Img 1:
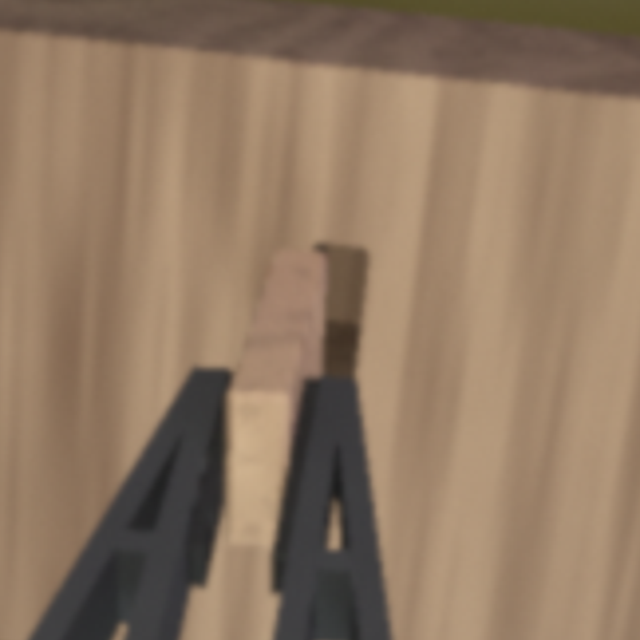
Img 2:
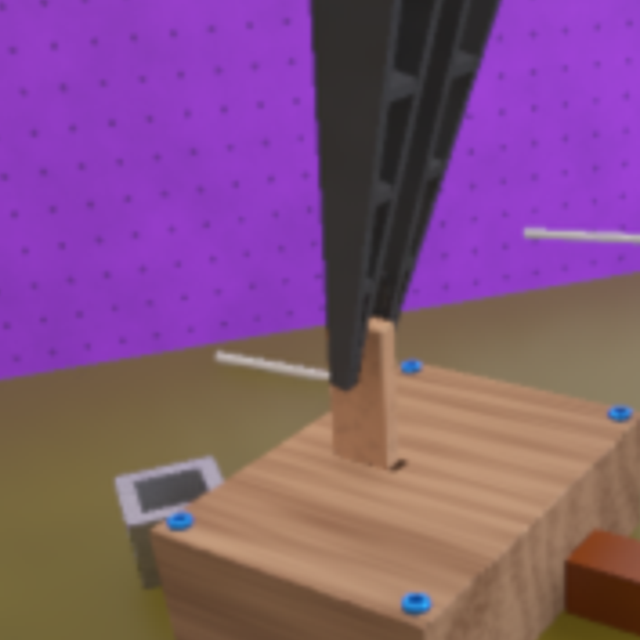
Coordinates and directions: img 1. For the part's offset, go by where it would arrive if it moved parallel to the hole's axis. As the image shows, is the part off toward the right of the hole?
No
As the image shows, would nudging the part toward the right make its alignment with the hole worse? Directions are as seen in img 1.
No
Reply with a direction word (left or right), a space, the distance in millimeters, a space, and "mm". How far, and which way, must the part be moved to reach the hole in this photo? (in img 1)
right 4 mm
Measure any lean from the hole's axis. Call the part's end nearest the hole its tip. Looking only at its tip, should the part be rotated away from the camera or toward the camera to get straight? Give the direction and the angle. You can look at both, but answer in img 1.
Away from the camera, 3°
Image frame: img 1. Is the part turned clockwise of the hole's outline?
No.
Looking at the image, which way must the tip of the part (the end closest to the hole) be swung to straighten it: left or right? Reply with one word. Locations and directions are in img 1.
right
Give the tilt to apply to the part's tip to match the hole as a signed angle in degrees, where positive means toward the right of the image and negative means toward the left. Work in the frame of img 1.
+2°
